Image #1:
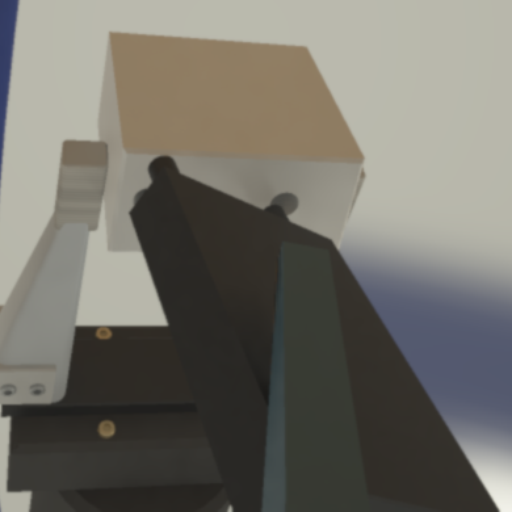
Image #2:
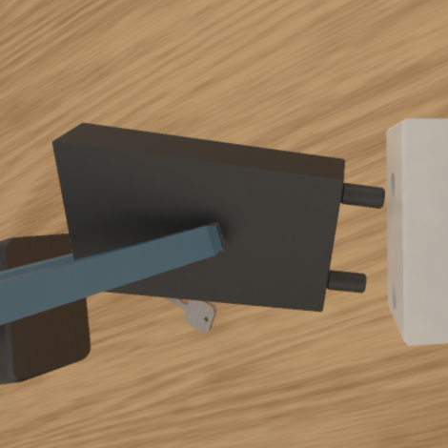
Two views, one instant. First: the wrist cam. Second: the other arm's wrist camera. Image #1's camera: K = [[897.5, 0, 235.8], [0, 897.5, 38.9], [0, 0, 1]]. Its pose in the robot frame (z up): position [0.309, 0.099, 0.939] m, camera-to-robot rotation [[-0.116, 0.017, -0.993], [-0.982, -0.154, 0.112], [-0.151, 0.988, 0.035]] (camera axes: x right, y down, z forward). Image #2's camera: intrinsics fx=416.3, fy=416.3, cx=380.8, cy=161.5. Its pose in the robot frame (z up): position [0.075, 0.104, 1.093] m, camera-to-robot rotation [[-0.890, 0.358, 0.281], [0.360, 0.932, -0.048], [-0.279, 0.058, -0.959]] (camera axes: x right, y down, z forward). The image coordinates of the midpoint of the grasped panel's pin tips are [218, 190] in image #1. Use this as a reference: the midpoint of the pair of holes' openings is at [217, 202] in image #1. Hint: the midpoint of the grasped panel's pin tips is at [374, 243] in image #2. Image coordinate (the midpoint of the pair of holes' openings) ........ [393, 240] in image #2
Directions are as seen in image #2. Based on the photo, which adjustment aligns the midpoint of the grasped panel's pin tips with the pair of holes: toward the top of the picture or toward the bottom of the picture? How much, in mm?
0.6 mm up
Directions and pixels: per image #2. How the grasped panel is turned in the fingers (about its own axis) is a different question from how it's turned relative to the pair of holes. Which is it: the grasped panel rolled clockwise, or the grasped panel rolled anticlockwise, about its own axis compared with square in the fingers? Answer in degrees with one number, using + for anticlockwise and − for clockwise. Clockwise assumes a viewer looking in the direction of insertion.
-28
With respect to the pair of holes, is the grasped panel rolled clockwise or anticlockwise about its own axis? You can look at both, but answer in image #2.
clockwise
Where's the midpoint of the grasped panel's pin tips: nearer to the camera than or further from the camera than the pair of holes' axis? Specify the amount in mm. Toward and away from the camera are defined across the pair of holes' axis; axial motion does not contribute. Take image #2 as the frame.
7.0 mm further
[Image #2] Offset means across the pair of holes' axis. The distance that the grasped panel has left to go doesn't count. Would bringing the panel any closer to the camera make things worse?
No
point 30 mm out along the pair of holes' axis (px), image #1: [242, 299]
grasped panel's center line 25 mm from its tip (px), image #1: [257, 269]
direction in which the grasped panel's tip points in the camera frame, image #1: [-0.32, -0.47, 0.82]
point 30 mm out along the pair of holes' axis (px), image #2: [282, 244]
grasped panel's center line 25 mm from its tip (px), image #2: [287, 233]
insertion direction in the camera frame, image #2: [0.99, -0.01, 0.13]
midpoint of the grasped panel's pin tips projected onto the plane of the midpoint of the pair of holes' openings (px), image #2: [389, 242]
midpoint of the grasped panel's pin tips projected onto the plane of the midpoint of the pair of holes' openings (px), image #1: [214, 177]
